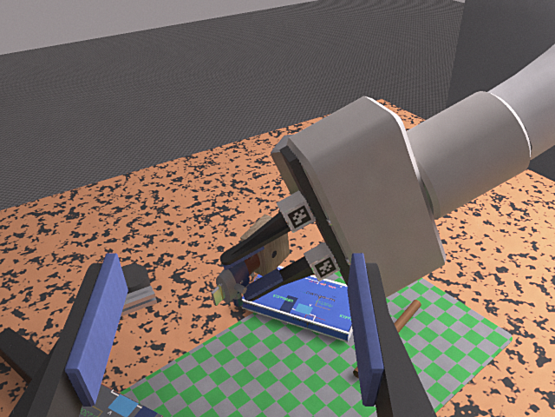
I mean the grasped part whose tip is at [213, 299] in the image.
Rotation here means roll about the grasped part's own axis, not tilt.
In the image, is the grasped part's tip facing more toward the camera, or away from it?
toward
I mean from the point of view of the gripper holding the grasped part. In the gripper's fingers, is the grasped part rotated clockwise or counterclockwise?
counterclockwise
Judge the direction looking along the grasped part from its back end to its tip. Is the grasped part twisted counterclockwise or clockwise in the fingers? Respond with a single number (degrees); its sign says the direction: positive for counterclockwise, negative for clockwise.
18.1
